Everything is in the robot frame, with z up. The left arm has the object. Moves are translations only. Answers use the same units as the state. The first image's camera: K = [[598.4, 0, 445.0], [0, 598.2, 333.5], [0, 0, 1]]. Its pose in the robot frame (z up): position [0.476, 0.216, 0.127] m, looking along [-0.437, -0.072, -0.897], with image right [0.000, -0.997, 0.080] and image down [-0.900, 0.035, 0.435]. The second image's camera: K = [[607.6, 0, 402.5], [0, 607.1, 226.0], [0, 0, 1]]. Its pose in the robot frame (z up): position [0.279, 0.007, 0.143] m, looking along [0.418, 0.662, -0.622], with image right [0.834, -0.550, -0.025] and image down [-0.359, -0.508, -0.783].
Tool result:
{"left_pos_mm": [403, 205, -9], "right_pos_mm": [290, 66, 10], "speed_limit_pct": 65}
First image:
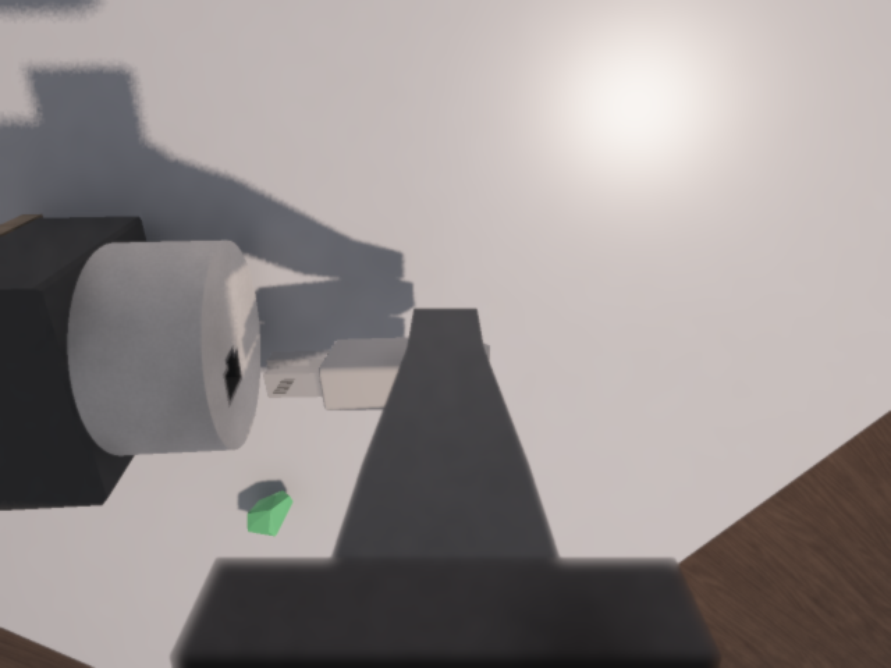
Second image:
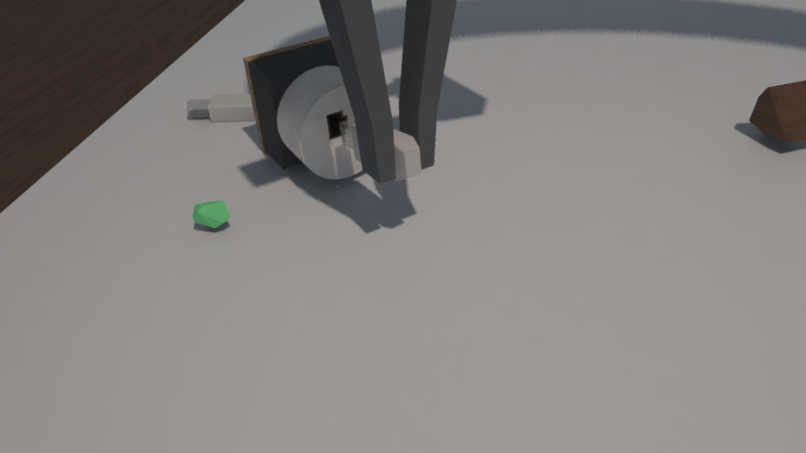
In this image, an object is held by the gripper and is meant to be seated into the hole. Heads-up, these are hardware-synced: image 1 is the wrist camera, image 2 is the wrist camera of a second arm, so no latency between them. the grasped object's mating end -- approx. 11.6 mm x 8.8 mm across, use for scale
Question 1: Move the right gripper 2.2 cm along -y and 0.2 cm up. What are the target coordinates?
[290, 44, 12]
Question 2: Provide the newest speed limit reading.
65%
